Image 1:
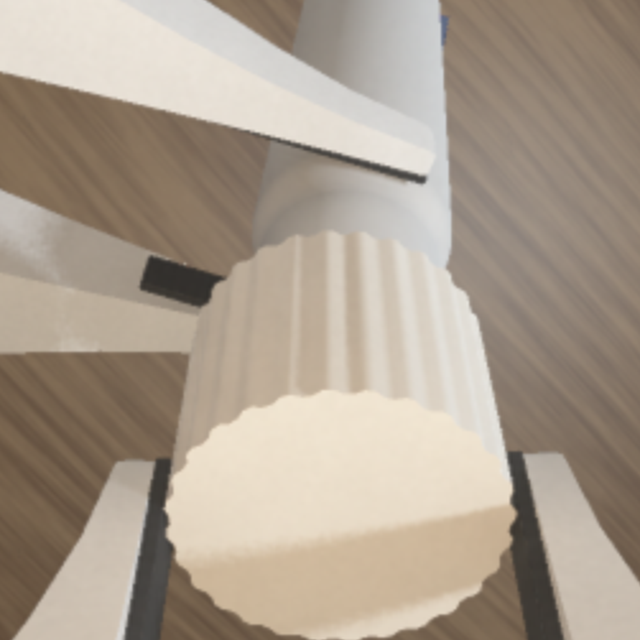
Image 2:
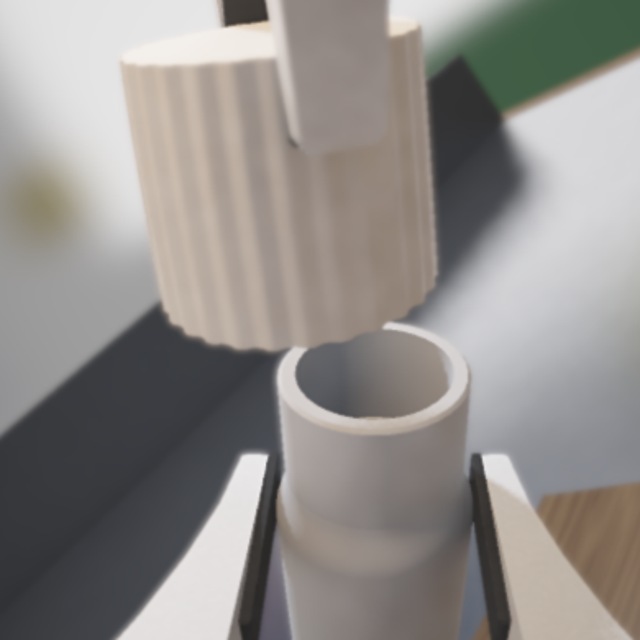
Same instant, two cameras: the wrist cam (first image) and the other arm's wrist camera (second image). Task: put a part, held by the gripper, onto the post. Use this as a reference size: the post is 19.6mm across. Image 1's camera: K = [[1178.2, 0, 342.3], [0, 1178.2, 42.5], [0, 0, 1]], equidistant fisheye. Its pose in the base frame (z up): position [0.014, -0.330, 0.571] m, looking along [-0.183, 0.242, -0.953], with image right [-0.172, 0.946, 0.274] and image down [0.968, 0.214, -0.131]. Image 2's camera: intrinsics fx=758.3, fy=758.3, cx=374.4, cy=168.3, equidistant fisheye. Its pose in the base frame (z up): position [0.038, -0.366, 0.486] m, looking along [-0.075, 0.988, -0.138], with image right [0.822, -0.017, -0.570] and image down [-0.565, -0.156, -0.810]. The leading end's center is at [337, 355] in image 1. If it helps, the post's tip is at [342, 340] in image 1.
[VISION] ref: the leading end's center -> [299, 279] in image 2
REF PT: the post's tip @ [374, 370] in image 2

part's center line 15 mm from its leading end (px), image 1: [339, 464]
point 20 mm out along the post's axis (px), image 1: [329, 480]
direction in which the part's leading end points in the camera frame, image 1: [-0.02, -0.33, 0.94]
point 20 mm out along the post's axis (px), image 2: [374, 185]
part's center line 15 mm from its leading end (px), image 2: [279, 120]
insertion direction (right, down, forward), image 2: [0.00, 0.94, 0.34]
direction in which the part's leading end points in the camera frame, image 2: [0.08, 0.95, 0.30]
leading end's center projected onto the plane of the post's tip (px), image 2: [304, 381]
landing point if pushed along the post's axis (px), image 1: [344, 281]
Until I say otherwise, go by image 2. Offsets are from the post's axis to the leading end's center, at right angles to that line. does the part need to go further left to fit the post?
no
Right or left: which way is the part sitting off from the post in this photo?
left
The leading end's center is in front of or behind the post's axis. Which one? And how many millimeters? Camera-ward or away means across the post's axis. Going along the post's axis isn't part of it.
1.7 mm in front
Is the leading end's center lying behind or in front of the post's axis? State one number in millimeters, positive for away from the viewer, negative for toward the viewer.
-1.7
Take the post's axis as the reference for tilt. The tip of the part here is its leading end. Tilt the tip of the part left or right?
Left
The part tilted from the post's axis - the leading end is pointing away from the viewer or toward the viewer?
toward
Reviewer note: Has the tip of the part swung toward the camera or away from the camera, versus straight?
The tip has swung 3° toward the camera.
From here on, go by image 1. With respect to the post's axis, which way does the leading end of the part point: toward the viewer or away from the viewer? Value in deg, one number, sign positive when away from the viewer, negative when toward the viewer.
4
